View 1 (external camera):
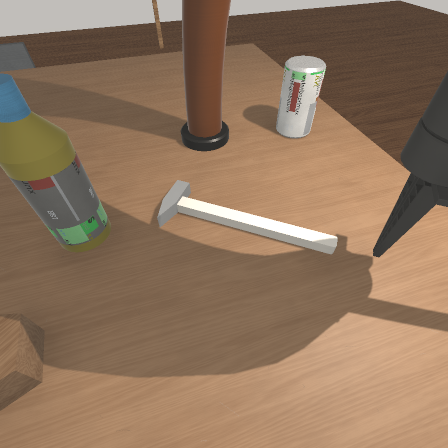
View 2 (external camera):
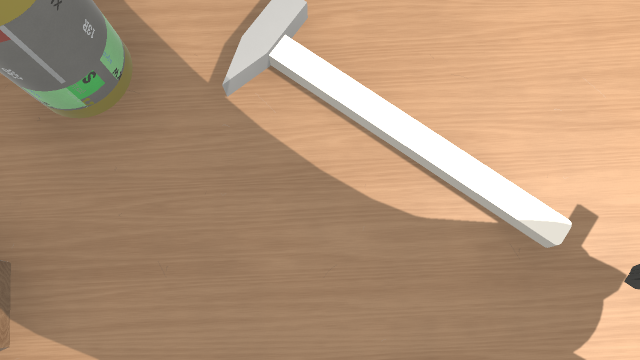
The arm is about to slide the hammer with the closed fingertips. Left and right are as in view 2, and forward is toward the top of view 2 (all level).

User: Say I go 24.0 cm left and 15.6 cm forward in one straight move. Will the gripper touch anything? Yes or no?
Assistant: Yes
